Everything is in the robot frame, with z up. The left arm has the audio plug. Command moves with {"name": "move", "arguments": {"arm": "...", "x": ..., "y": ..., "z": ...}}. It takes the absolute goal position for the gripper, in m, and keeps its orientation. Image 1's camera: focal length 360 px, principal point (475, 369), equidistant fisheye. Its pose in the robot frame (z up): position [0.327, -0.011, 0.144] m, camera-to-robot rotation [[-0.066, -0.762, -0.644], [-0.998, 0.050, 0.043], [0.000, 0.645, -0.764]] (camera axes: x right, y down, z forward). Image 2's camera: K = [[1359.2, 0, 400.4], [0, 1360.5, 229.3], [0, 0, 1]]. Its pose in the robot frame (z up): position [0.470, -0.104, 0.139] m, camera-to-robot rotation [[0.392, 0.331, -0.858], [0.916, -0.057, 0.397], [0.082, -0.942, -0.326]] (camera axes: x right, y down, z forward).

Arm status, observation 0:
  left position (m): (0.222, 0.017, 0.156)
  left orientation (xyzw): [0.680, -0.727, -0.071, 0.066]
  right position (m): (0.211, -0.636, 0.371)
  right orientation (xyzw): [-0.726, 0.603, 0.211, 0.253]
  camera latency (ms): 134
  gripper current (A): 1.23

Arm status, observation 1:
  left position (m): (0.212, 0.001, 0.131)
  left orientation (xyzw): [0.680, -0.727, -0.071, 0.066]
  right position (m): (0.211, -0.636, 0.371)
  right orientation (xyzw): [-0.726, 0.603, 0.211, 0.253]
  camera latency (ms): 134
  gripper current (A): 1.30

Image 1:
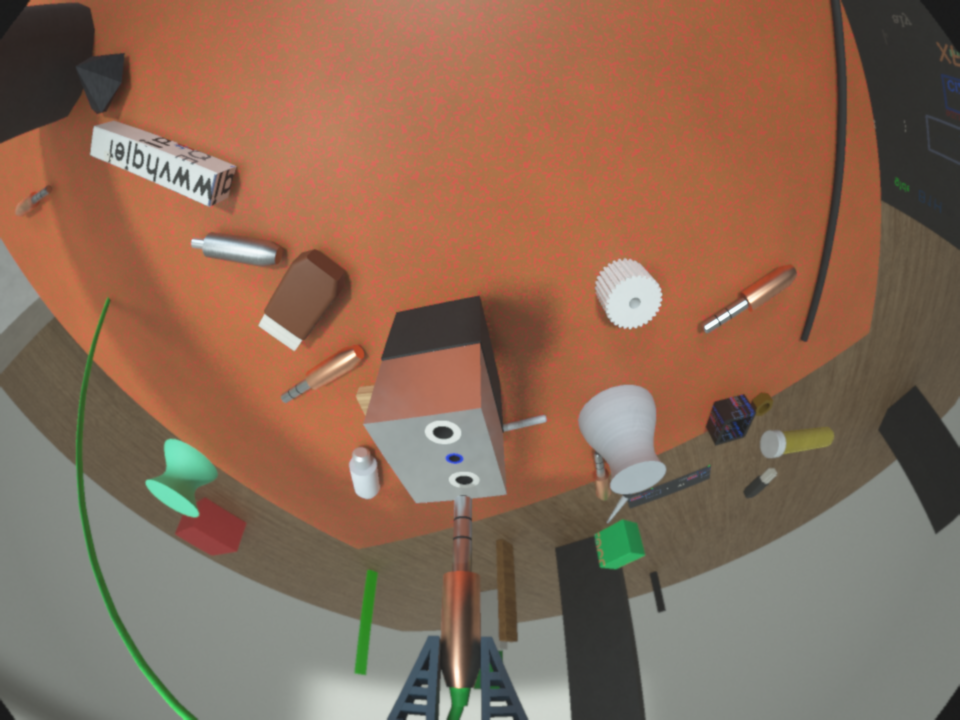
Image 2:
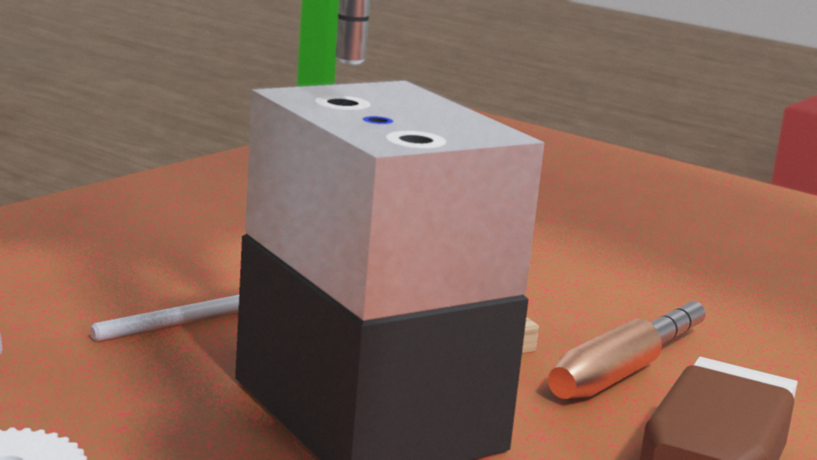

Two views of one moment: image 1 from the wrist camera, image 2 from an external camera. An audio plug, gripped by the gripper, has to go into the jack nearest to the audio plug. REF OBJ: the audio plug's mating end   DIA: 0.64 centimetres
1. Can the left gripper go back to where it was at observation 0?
{"name": "move", "arguments": {"arm": "left", "x": 0.222, "y": 0.017, "z": 0.156}}
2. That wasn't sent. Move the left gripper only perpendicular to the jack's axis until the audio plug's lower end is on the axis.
{"name": "move", "arguments": {"arm": "left", "x": 0.209, "y": 0.001, "z": 0.131}}
